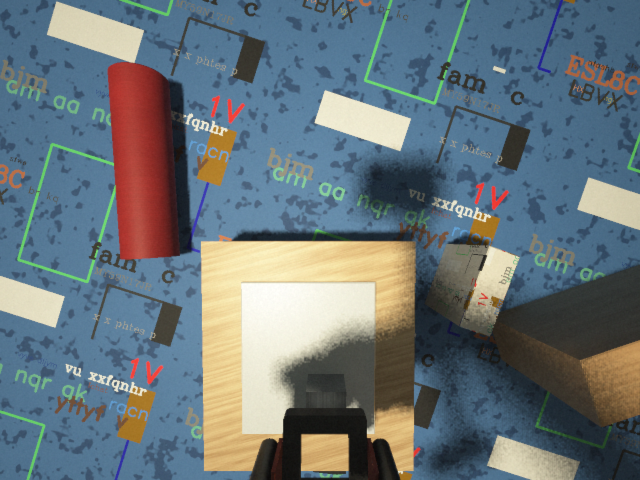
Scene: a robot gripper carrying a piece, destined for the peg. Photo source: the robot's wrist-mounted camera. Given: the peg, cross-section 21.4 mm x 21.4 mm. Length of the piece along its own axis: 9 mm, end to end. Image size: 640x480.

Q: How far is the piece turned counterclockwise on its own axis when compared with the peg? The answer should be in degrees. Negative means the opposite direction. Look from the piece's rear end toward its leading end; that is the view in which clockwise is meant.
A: 0

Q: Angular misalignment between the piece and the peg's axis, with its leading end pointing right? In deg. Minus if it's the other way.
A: 0

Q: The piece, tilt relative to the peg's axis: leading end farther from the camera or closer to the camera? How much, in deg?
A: farther, 11°

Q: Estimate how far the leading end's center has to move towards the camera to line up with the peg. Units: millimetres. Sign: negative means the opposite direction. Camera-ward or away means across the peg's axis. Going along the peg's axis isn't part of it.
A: 8.0

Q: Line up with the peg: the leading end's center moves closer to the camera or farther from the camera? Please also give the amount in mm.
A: closer, 8.0 mm

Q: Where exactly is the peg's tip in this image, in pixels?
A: [326, 412]

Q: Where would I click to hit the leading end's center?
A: [324, 451]

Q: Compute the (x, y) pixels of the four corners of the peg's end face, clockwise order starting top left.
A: [305, 392], [346, 392], [346, 431], [305, 431]

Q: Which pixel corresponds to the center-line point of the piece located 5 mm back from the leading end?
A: [324, 457]

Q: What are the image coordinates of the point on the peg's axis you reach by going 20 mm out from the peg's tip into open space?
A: [326, 438]

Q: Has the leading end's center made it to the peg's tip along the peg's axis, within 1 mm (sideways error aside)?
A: no

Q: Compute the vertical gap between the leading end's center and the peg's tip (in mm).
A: 17.1 mm

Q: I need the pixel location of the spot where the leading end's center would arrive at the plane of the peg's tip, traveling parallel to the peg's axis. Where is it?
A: [324, 426]

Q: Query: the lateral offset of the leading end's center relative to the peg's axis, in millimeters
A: 8.1 mm

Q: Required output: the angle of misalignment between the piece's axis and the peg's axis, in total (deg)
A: 11°
